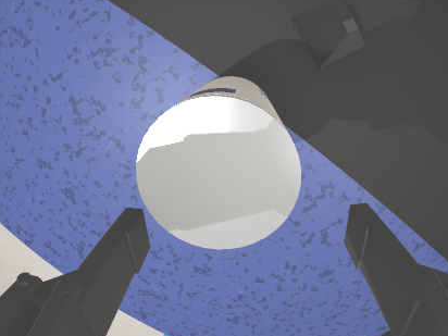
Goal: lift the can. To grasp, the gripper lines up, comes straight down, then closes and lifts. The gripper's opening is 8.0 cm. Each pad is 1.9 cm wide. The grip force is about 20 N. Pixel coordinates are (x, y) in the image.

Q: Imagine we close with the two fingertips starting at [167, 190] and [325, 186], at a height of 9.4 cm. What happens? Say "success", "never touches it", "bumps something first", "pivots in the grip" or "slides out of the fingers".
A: bumps something first
